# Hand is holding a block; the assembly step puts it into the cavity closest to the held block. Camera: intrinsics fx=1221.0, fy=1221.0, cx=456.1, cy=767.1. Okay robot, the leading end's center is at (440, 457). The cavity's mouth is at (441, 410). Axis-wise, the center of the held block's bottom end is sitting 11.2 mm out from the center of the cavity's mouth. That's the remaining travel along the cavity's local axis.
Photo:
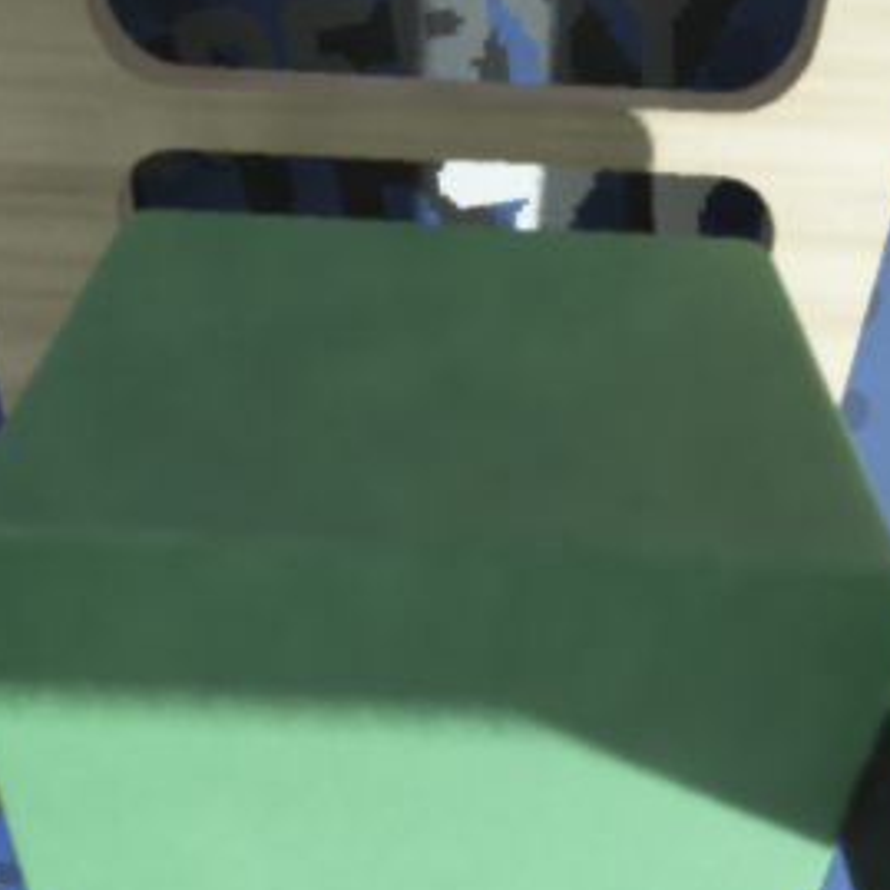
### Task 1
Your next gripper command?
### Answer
It's lined up and straight, so guide it straight in.
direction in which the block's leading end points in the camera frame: [0.02, -0.69, 0.72]
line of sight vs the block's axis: 30 degrees
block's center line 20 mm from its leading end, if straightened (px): (435, 585)
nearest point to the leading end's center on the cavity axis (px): (439, 469)
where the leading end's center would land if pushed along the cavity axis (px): (442, 399)
